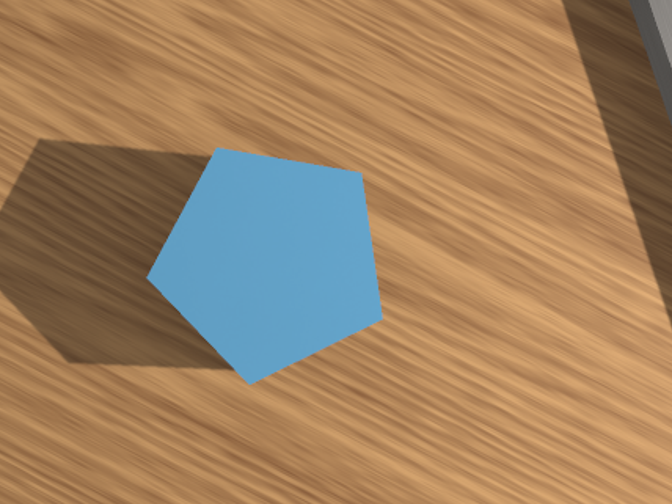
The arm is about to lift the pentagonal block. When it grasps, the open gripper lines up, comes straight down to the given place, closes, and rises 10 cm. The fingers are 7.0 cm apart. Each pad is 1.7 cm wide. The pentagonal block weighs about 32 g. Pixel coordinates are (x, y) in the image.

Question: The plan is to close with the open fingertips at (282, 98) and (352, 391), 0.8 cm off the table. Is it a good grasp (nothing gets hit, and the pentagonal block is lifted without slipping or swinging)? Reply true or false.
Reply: true
